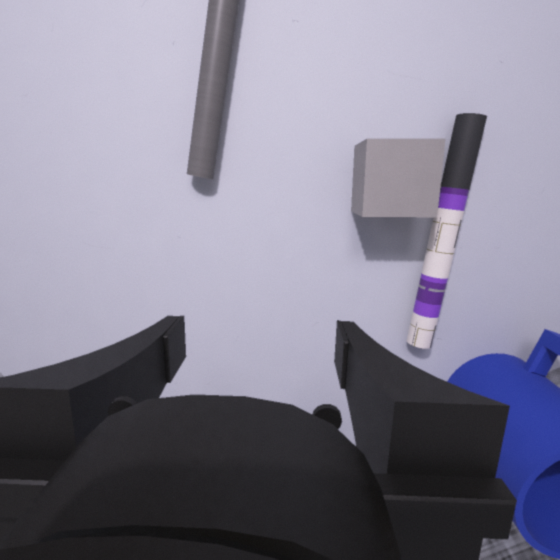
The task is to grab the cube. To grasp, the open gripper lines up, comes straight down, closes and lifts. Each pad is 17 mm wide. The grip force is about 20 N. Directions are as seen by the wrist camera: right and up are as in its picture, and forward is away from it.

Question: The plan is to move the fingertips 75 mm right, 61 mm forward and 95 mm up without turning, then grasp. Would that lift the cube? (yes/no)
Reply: yes

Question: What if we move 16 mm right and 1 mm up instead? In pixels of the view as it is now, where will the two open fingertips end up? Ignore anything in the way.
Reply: (227, 332) and (377, 337)

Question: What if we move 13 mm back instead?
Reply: (175, 341) and (341, 346)

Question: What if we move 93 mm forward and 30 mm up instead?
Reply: (223, 265) and (313, 268)

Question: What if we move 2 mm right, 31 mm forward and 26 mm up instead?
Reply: (206, 270) and (329, 273)
